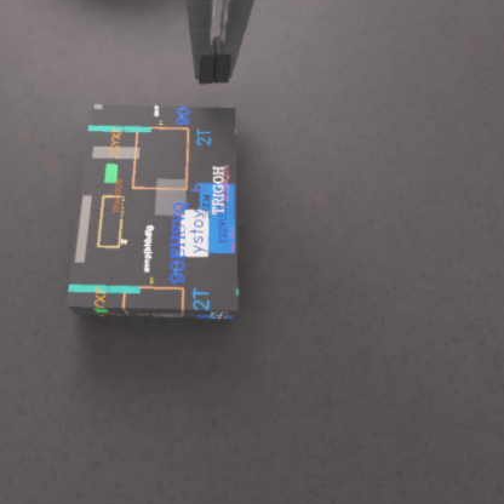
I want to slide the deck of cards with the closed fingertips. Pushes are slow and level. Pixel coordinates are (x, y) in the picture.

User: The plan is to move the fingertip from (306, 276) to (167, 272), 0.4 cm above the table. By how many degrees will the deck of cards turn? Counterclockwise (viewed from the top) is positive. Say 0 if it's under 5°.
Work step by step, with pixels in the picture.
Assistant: In the picture, it goes mostly left.
The center of mass is at (159, 207). Projected to the push's height, it's at (160, 211).
The push's line passes below the center of mass.
Pushing left, below the center of mass, turns it clockwise.
Answer: -30
